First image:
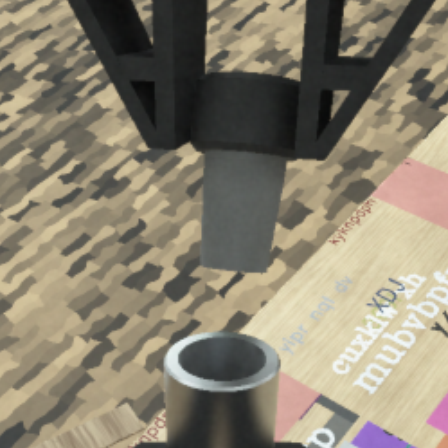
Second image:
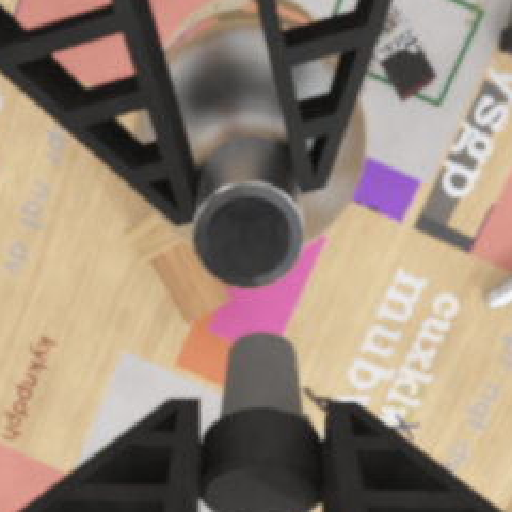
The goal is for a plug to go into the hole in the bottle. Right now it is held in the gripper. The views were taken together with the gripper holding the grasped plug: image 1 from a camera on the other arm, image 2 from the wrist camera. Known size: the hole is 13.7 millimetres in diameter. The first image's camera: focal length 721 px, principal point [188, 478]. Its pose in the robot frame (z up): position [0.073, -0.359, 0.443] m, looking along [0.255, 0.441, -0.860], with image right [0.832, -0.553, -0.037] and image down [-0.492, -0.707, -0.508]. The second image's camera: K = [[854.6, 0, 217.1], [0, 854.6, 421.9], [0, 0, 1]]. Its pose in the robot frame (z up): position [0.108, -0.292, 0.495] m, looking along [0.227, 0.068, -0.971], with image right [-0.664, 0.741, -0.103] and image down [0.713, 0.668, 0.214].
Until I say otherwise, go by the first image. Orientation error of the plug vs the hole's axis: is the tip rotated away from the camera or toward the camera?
toward

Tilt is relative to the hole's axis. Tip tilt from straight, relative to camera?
19° toward the camera.

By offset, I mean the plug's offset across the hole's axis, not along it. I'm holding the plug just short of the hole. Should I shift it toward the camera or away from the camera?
I should shift it toward the camera.

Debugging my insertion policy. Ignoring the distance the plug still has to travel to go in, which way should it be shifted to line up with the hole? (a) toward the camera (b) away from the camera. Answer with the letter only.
a

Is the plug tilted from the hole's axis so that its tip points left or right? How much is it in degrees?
left, 5°

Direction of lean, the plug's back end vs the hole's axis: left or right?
right
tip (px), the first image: [233, 268]
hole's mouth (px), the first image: [222, 357]
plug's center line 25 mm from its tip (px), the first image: [251, 102]
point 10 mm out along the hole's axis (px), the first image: [223, 297]
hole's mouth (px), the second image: [248, 238]
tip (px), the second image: [262, 355]
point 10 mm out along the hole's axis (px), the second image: [248, 262]
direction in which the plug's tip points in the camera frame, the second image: [0.04, -0.79, 0.61]
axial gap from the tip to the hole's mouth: 7 mm
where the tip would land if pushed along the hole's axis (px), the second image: [261, 336]
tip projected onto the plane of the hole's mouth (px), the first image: [232, 307]
